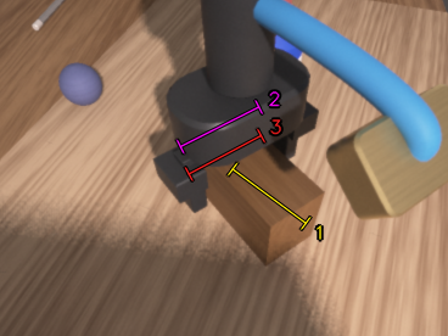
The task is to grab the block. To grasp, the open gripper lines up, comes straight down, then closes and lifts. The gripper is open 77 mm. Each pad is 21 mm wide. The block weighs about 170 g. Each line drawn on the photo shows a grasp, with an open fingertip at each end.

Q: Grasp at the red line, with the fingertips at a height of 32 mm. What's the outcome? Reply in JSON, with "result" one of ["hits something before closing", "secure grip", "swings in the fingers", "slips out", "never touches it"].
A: {"result": "secure grip"}
